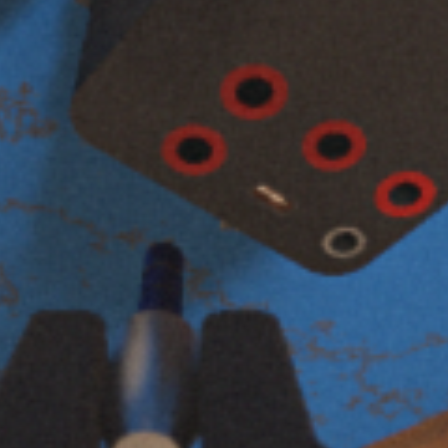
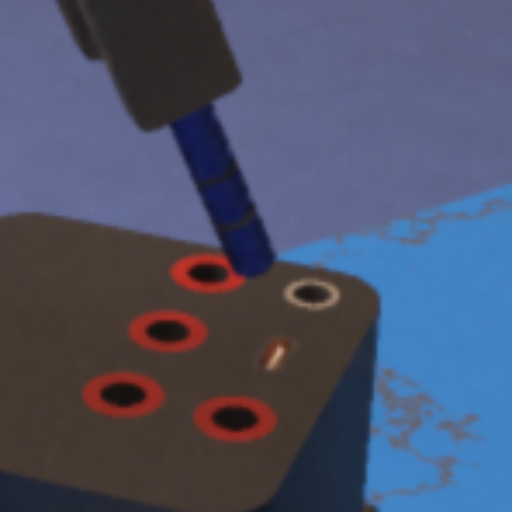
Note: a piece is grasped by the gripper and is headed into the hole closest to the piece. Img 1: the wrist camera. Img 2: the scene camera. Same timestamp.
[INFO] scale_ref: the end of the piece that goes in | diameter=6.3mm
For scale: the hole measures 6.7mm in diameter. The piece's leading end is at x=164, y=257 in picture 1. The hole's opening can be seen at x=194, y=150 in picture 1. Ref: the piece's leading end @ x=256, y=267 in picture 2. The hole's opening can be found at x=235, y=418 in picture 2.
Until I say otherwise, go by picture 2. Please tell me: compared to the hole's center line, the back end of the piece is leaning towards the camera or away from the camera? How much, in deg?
towards, 8°
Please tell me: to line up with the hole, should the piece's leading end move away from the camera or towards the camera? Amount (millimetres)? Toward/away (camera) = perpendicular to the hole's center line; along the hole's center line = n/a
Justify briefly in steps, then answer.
Picture 2: leading end at x=256, y=267, hole at x=235, y=418
Picture 1: leading end at x=164, y=257, hole at x=194, y=150
Let g be the gap along the axis, d the offset away from picture 2's camera, and s the offset to the right in picture 2
s ≈ 1.8 mm
In picture 2 it looks 20.3 mm out along the axis: 0.84 g + 0.54 d = 20.3
In picture 1 it looks -4.3 mm across the axis (right is positive): 0.94 d - 0.35 s = -4.3
Solving: g = 26.7 mm, d = -3.9 mm
Answer: away, 3.9 mm
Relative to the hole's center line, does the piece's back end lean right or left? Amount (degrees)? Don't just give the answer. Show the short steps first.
Leading end at x=256, y=267
20 mm back along its center line: x=205, y=149
If it were straight, that would be at x=263, y=132
The difference has a component of 56.5 px left
At about 7.7 px/mm, that's 56.5 / 7.7 = 7.3 mm
Its back end leans asin(7.3 / 20) = 21° that way, so its leading end points right
Answer: left, 21°
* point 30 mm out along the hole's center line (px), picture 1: x=191, y=273
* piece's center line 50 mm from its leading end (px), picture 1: x=148, y=436
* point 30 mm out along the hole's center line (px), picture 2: x=244, y=229
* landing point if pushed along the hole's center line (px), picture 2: x=246, y=434
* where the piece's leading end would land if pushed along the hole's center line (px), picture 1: x=170, y=151
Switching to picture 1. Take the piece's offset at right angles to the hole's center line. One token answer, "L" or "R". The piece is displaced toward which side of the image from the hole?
L
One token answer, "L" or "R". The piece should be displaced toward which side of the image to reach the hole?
R
